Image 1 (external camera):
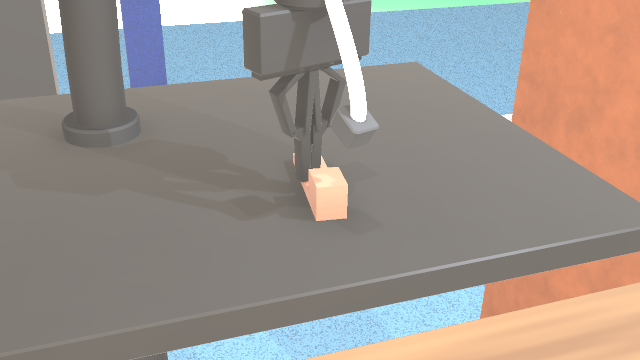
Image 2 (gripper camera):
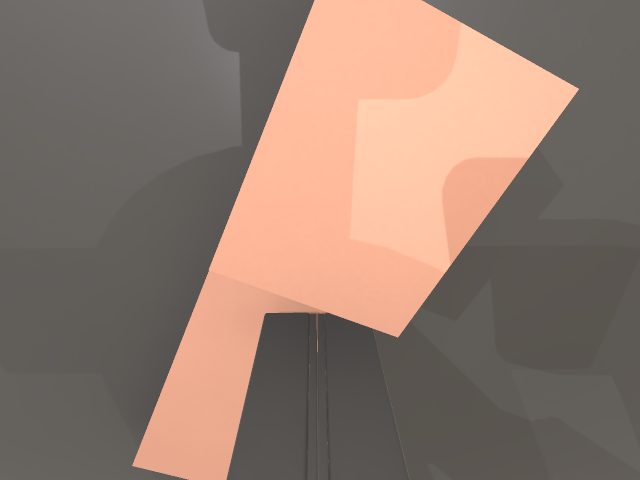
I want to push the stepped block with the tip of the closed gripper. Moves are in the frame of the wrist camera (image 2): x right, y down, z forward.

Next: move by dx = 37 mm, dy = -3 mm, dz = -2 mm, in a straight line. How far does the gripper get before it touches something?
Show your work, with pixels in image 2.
Path of the gripper's tip: (317, 336) to (494, 321)
Height above the table: 15 mm to 15 mm
Nothing is in the way.
Answer: All the way

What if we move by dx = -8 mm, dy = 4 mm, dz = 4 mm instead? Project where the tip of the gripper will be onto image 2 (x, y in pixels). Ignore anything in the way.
(280, 350)

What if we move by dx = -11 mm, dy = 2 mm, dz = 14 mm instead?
(274, 330)
